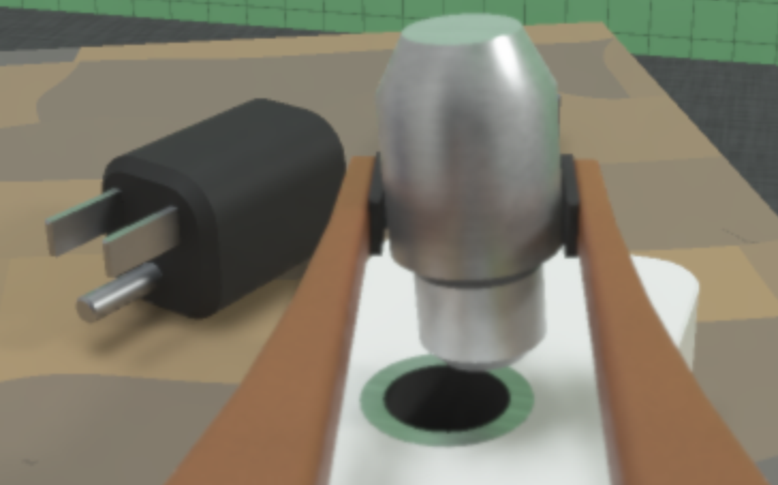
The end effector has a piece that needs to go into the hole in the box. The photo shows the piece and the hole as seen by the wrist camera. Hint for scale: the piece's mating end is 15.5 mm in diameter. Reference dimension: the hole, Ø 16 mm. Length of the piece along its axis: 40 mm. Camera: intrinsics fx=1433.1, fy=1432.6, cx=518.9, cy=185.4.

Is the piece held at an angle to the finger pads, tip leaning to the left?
no

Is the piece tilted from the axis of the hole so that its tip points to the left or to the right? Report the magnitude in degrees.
right, 4°

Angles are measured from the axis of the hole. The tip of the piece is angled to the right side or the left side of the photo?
It is angled to the right side.

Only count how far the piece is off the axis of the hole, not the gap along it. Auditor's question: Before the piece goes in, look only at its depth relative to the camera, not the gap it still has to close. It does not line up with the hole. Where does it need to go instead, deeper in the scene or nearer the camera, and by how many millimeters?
Deeper in the scene, 1.9 mm

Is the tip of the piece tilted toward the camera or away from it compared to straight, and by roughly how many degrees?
Toward the camera, 3°

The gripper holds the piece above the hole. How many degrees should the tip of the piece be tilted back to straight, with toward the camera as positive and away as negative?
-3°
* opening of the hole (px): (447, 397)
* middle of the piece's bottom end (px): (484, 349)
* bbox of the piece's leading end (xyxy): [439, 329, 528, 370]
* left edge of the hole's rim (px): (383, 397)
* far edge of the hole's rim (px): (448, 364)
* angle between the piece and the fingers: 93°
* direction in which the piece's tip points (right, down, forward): [0.05, 0.93, 0.35]
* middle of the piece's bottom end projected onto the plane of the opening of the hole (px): (483, 405)
